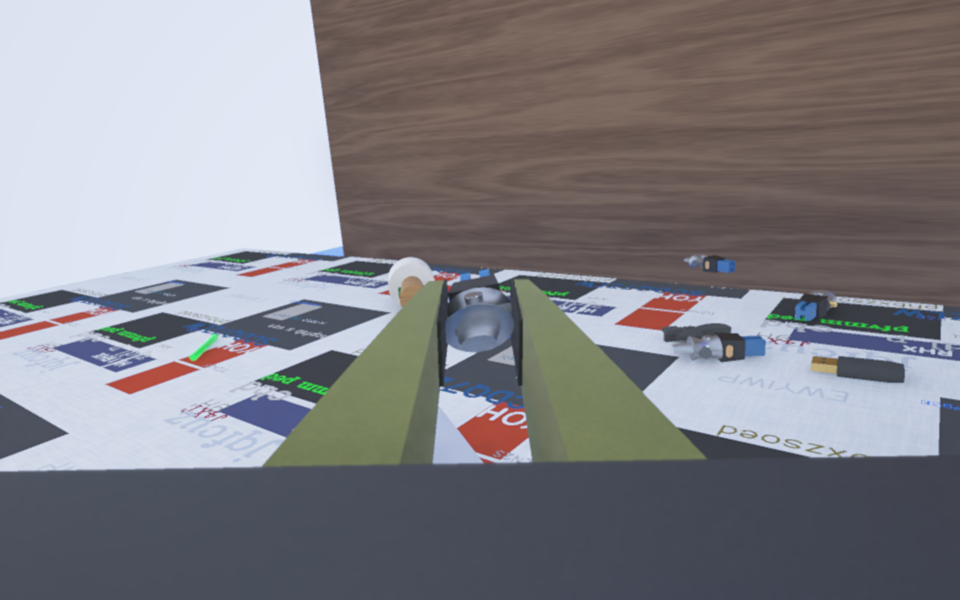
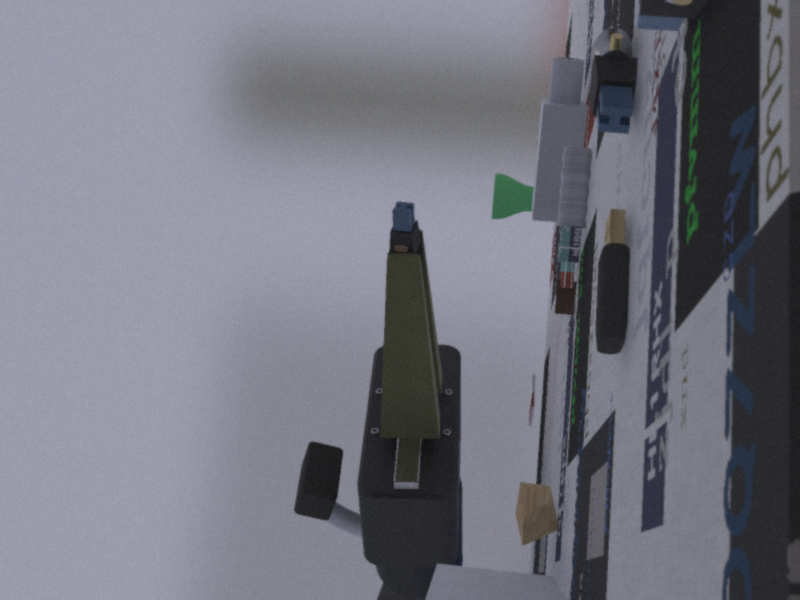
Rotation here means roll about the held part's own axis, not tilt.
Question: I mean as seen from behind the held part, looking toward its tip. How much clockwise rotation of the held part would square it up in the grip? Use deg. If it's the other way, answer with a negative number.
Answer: 10.9
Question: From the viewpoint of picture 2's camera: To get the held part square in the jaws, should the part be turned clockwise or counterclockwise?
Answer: counterclockwise
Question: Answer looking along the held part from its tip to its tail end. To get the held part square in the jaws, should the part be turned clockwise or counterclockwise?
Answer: counterclockwise
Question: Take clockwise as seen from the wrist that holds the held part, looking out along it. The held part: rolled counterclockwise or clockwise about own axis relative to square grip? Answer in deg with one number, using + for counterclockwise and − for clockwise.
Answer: 10.9
